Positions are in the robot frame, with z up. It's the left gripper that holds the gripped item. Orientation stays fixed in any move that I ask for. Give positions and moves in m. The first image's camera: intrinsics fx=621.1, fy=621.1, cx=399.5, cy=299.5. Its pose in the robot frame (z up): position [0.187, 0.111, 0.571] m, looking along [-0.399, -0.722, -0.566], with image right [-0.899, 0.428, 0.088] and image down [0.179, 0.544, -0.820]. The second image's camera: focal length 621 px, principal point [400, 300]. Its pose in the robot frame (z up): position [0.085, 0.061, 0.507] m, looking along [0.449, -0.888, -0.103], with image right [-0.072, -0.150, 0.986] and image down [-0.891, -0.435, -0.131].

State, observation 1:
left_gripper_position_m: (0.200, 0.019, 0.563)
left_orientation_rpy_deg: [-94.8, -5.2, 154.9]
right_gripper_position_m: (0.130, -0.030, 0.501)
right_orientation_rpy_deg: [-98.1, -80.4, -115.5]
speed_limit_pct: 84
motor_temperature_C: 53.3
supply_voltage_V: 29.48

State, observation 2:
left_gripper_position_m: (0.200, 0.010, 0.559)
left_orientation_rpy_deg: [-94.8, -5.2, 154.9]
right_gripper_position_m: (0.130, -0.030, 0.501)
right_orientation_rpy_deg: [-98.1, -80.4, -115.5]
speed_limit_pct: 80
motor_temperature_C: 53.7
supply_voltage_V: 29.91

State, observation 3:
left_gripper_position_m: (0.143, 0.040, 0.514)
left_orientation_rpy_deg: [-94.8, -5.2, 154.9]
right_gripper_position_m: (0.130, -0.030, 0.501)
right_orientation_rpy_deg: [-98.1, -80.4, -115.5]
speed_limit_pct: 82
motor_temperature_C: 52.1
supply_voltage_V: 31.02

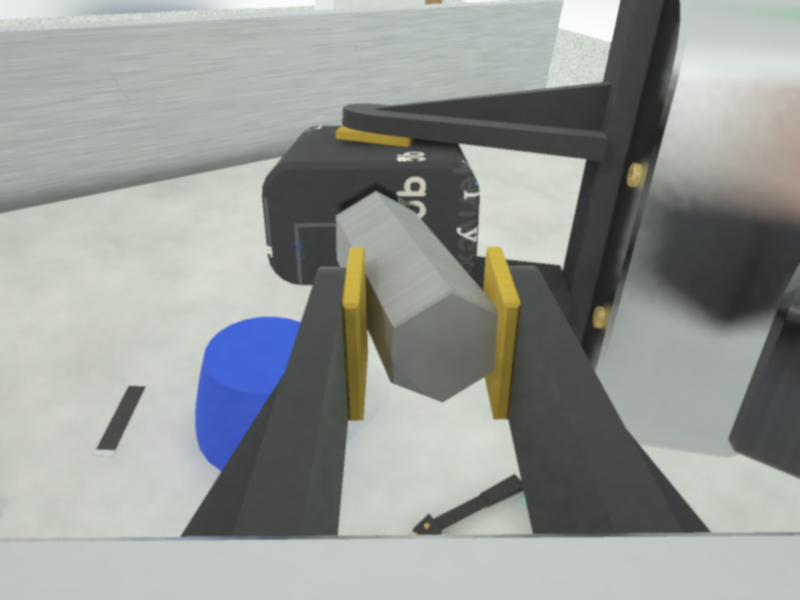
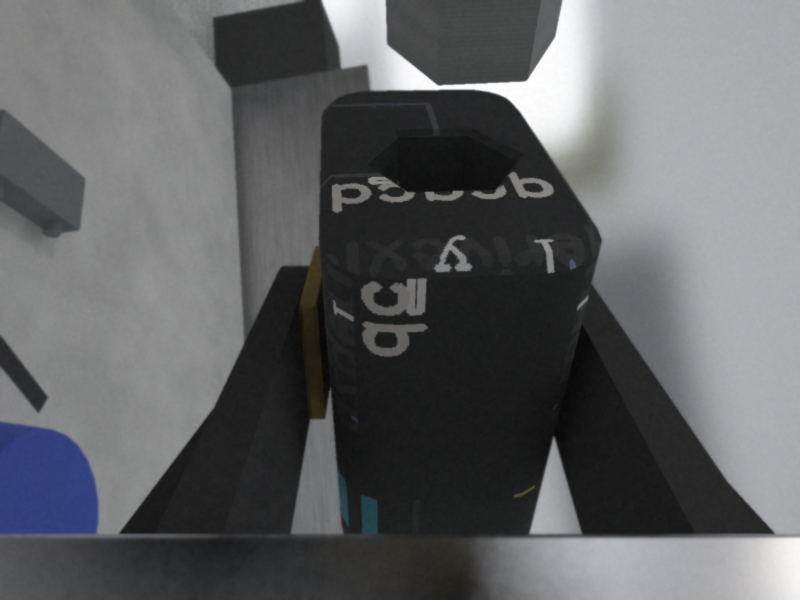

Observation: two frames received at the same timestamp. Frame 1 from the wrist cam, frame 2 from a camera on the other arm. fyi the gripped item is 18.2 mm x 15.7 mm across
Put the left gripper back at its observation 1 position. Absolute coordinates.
(0.200, 0.019, 0.563)

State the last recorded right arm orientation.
[-98.1, -80.4, -115.5]
